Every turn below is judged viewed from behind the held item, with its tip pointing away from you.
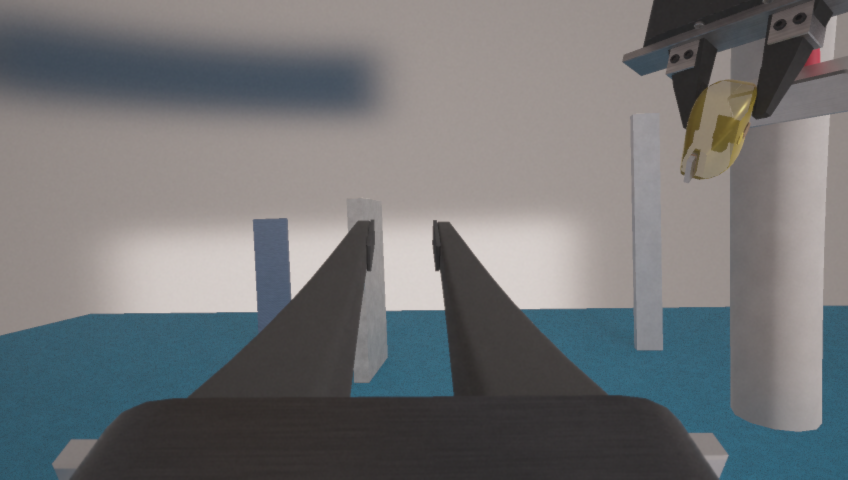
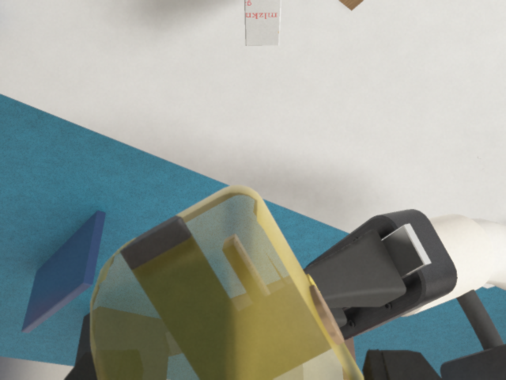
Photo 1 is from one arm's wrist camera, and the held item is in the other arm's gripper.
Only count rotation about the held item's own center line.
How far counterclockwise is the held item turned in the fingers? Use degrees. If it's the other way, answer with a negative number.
29.4
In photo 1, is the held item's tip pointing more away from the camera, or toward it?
toward
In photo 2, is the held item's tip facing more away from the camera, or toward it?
away
